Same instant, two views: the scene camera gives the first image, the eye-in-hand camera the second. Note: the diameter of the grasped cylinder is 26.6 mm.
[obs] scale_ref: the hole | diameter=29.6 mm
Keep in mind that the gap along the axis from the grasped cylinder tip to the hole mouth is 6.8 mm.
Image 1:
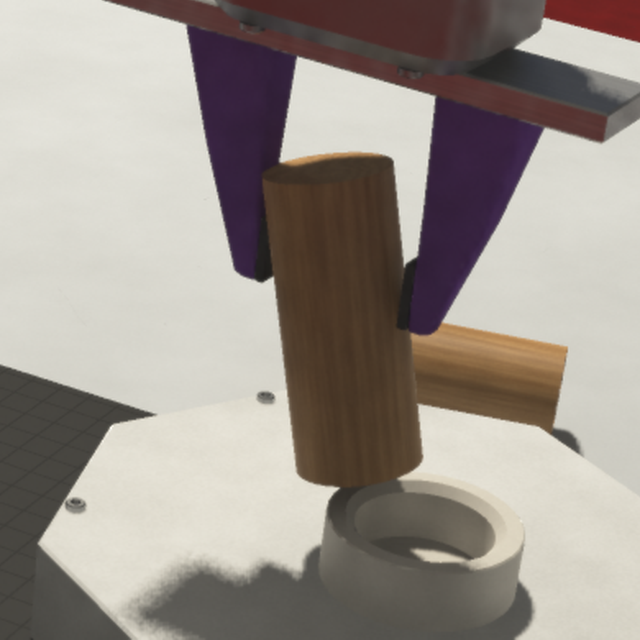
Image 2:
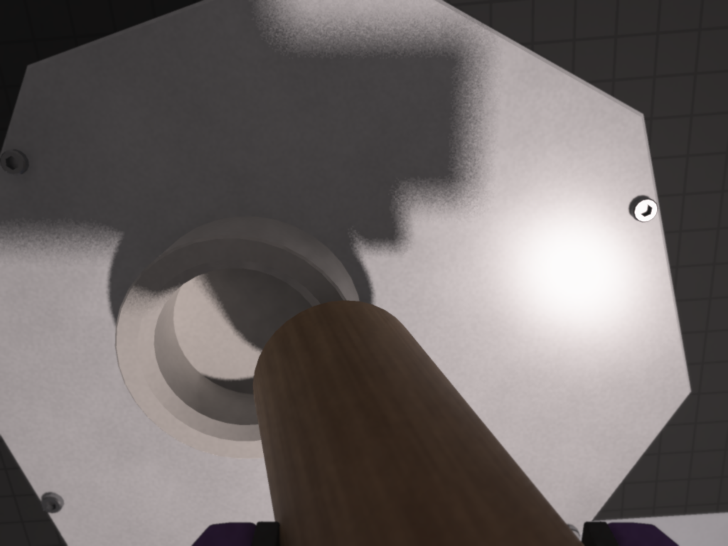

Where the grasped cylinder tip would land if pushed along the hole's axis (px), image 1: (355, 491)
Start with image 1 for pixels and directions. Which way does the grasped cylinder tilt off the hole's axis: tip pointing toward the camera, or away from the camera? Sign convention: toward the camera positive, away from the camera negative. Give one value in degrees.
6
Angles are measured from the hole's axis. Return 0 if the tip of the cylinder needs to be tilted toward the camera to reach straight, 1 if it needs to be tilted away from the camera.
1
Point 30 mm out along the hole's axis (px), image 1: (447, 389)
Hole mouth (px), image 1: (426, 519)
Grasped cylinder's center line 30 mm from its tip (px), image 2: (398, 509)
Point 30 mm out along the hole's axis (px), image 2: (187, 468)
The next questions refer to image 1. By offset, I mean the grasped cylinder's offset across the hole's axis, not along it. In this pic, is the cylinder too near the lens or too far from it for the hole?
Too far
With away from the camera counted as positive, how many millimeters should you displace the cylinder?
-7.3 mm
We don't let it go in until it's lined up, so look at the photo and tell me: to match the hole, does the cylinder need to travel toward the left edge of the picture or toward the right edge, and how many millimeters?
Toward the right edge, 15.4 mm
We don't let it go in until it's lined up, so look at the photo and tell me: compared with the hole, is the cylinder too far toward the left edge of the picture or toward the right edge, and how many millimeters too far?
Toward the left edge, 15.4 mm
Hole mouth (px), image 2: (238, 355)
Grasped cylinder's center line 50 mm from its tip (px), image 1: (334, 231)
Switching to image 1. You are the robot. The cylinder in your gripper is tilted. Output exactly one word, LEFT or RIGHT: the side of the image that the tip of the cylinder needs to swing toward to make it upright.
LEFT
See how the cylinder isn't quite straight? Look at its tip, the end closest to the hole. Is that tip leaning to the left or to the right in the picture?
Right
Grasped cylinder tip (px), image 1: (359, 462)
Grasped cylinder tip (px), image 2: (338, 379)
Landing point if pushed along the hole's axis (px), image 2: (340, 359)
